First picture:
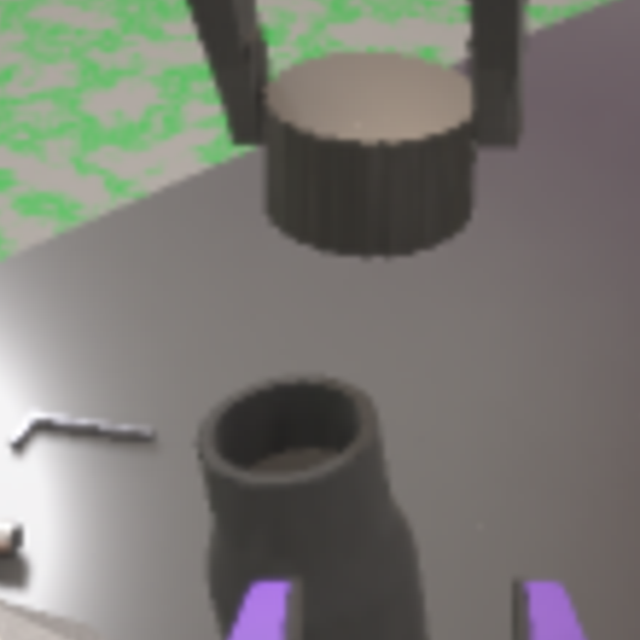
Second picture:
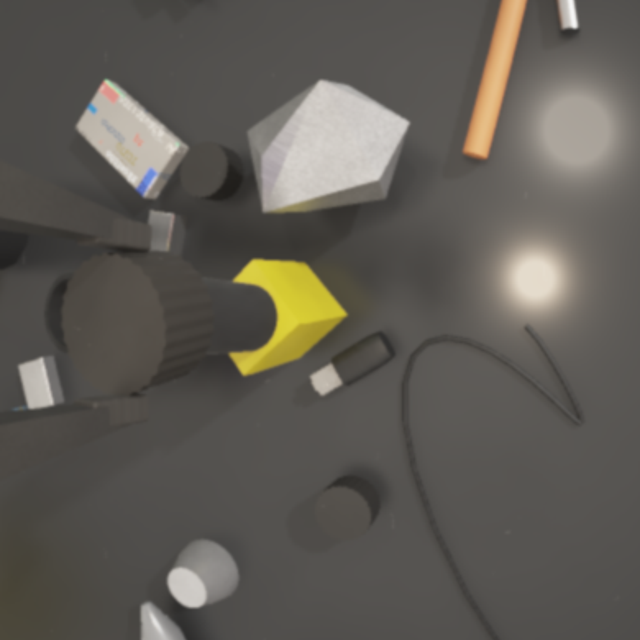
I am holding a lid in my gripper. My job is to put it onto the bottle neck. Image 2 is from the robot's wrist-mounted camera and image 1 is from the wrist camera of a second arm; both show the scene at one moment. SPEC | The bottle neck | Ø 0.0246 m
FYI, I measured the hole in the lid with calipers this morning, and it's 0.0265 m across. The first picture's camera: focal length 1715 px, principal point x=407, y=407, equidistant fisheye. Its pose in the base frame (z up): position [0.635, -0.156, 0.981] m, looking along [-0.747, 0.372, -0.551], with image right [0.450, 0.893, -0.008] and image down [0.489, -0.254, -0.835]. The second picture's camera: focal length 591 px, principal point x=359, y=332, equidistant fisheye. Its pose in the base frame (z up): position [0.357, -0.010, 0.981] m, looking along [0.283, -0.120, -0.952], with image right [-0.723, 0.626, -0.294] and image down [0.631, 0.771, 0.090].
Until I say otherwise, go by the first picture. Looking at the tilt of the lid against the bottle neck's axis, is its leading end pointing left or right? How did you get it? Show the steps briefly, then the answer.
Leading end at x=368, y=205
10 mm back along its center line: x=370, y=146
If it were straight, that would be at x=360, y=146
The difference has a component of 9.7 px right
At about 6.82 px/mm, that's 9.7 / 6.82 = 1.4 mm
Its tail end leans asin(1.4 / 10) = 8° that way, so its leading end points left
=> left
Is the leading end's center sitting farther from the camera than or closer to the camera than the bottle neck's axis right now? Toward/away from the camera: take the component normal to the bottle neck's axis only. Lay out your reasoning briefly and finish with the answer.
The first picture: leading end at x=368, y=205, bottle neck at x=286, y=427
The second picture: leading end at x=160, y=315, bottle neck at x=68, y=312
Let g be the gap along the axis, d the offset away from the first picture's camera, and s the offset to the right in the first picture
s ≈ 16.1 mm
In the first picture it looks 30.3 mm out along the axis: 0.81 g + 0.59 d - 0.03 s = 30.3
In the second picture it looks -22.3 mm out along the axis: 0.76 g - 0.61 d - 0.24 s = -22.3
Solving: g = 8.4 mm, d = 40.7 mm
=> farther
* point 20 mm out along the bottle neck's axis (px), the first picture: x=263, y=300
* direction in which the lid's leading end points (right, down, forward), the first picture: [-0.04, 0.81, 0.58]
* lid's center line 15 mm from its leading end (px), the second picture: x=119, y=323
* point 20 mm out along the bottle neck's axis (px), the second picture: x=15, y=311
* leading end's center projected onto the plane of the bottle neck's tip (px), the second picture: x=181, y=316
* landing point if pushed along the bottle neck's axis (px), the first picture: x=374, y=253
